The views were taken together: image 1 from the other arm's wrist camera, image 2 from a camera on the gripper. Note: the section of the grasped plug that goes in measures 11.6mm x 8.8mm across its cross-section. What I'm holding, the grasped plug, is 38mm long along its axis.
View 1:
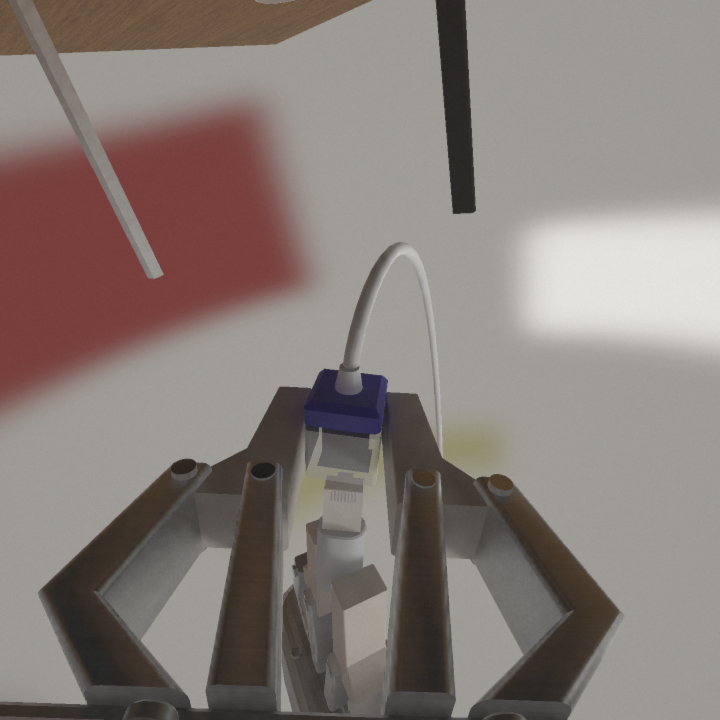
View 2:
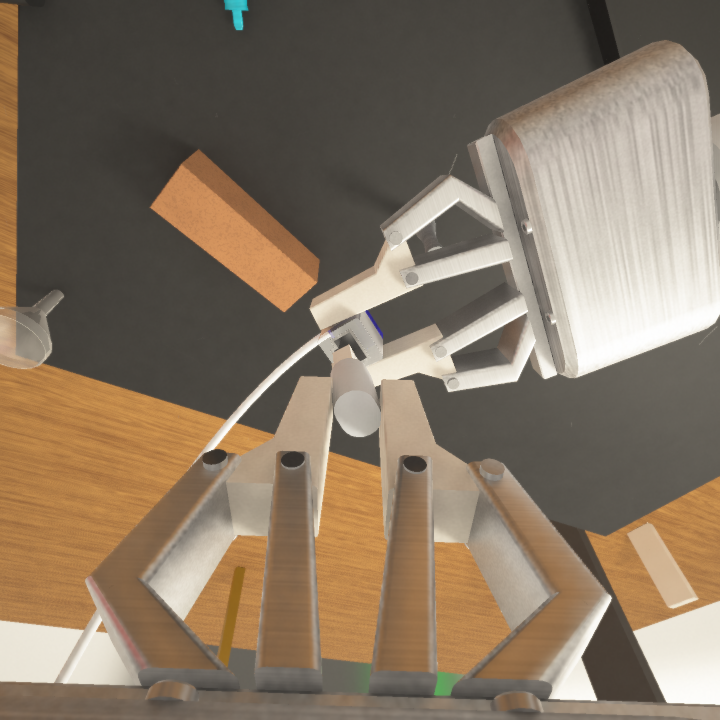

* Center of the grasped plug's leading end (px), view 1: (344,483)
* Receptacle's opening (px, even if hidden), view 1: (345,457)
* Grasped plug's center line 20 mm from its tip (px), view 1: (341,535)
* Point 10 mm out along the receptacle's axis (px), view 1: (344,482)
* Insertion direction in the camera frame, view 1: [0.05, -0.87, -0.50]
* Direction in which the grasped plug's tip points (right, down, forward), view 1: [0.07, -0.93, -0.35]
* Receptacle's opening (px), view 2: (350,349)
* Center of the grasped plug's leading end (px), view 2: (348,361)
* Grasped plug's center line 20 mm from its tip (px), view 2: (352,385)
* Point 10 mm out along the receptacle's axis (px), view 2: (348,361)
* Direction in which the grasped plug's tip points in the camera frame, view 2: [-0.09, -0.36, 0.93]
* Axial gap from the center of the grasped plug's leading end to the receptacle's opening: 10 mm
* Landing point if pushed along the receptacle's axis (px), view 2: (350,349)
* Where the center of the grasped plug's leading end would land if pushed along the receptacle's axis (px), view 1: (345,457)
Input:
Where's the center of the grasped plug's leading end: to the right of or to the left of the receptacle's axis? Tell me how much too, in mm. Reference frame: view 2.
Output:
0 mm
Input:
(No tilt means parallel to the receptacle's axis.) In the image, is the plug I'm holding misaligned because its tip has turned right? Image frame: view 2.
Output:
No
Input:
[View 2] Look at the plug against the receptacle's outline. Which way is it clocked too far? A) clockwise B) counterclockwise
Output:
A
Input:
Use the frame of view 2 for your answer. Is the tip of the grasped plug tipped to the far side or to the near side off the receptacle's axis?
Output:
Far side
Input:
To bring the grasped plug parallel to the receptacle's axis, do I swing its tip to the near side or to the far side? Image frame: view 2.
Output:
Near side
